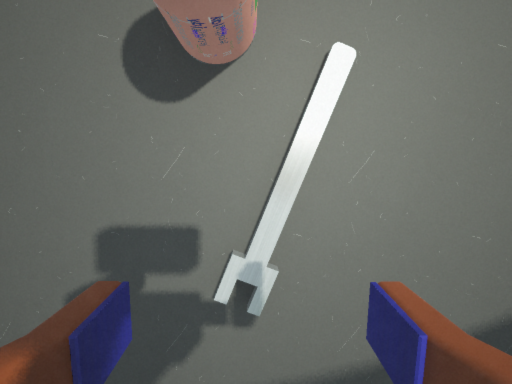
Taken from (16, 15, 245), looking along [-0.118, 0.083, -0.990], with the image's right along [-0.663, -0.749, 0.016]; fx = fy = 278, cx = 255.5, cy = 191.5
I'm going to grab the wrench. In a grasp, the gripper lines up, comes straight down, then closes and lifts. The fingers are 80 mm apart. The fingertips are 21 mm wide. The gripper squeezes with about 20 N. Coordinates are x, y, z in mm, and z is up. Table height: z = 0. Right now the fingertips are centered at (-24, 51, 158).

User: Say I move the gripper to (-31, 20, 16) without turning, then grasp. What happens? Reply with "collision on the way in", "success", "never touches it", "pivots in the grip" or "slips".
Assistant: never touches it
